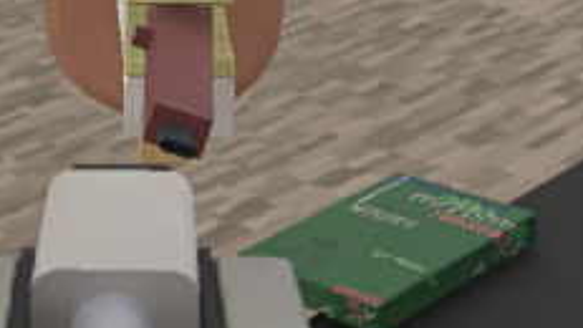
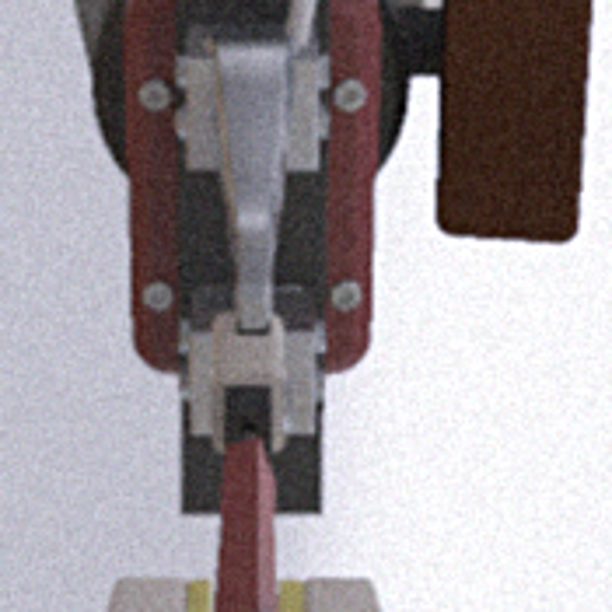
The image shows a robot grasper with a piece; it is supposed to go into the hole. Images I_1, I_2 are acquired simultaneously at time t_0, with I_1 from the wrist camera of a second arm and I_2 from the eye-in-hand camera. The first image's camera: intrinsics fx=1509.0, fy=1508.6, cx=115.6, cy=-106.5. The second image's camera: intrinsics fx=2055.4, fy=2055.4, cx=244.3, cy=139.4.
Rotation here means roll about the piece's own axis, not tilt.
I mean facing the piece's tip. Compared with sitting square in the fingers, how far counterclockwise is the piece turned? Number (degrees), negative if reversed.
-18

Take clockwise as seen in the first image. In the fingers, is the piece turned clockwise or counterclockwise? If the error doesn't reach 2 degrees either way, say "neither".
clockwise

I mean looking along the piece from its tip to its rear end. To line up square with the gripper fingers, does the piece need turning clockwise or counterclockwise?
counterclockwise

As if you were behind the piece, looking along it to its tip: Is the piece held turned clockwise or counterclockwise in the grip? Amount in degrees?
counterclockwise, 18 degrees
